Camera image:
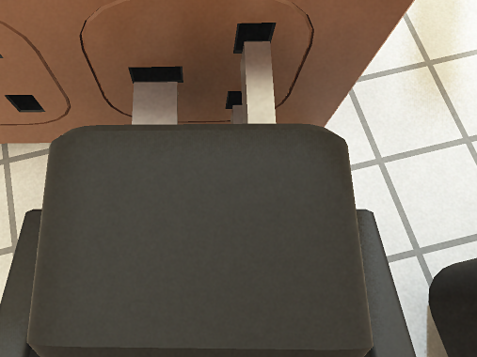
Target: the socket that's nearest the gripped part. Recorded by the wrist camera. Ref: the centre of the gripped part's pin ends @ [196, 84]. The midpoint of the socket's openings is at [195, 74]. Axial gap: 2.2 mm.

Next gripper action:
It's lined up and straight, so guide it straight in.
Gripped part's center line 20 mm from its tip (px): [196, 186]
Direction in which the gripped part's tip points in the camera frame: [0.01, -0.95, 0.32]
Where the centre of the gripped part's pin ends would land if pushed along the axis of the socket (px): [196, 74]
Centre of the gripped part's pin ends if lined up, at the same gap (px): [196, 84]
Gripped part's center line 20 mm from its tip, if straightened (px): [197, 186]
